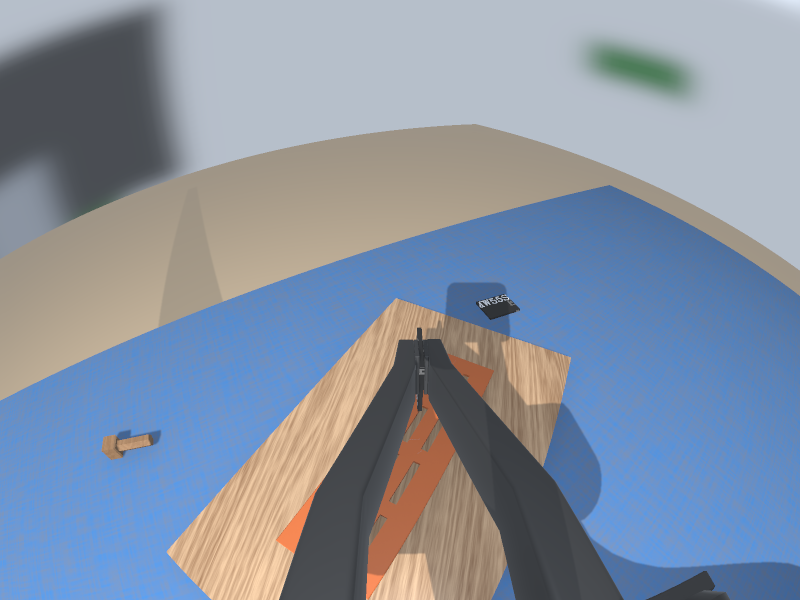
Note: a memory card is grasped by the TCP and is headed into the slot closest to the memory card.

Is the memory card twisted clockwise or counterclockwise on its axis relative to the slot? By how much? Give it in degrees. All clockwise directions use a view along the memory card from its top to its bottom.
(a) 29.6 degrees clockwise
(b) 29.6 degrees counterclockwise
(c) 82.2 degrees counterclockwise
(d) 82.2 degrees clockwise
b

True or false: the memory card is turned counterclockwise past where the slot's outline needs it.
True

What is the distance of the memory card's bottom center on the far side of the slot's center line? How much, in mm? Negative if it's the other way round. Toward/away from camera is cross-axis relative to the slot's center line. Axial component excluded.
0.2

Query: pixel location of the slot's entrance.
[415, 423]

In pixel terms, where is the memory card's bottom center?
[418, 391]

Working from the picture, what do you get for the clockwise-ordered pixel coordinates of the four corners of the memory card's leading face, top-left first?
[415, 373], [419, 373], [421, 411], [417, 411]

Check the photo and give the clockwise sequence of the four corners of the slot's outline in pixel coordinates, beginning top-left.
[422, 405], [428, 408], [407, 442], [400, 439]

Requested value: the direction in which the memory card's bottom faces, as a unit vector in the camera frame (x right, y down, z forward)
[-0.01, 0.78, 0.62]

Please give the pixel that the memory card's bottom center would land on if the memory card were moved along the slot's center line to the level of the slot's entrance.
[416, 423]

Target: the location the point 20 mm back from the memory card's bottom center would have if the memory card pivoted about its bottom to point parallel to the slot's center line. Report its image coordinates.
[419, 364]
